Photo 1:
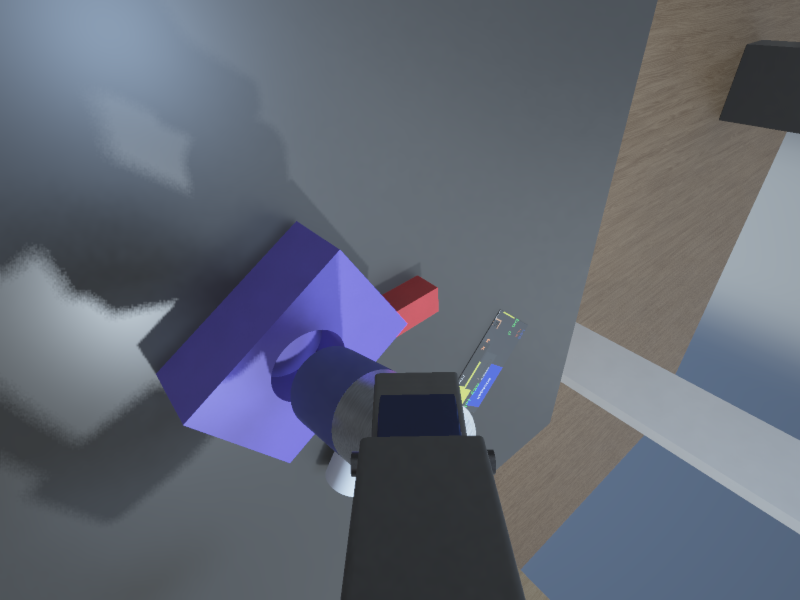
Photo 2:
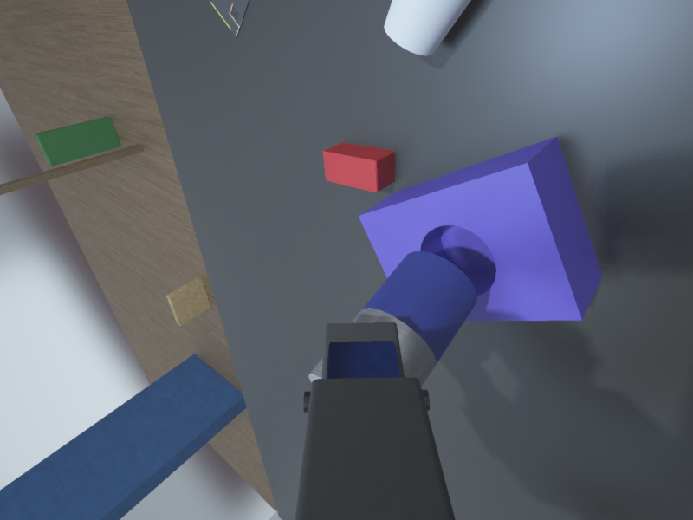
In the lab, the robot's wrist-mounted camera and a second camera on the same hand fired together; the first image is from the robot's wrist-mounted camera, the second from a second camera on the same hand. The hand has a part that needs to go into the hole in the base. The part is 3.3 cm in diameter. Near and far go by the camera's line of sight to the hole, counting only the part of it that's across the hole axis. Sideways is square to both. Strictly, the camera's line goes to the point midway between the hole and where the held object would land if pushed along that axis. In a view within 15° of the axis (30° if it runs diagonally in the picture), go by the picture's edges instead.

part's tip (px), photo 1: x=329, y=387
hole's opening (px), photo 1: x=310, y=366
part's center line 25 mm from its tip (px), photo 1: x=365, y=410
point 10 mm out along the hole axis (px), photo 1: x=323, y=380
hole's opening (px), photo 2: x=455, y=262
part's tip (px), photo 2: x=438, y=281
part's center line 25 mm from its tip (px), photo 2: x=404, y=327
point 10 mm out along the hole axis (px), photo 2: x=444, y=273
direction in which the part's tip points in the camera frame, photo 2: [0.61, -0.67, 0.42]
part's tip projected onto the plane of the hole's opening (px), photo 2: x=456, y=263
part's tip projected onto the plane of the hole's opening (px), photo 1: x=309, y=366
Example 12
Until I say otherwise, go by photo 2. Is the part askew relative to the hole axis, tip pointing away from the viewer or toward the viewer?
toward
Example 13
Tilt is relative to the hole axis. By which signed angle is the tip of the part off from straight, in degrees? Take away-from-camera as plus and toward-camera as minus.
-15°
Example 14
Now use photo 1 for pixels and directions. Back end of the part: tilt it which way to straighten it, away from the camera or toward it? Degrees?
Away from the camera, 15°
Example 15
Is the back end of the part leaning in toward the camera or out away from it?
toward
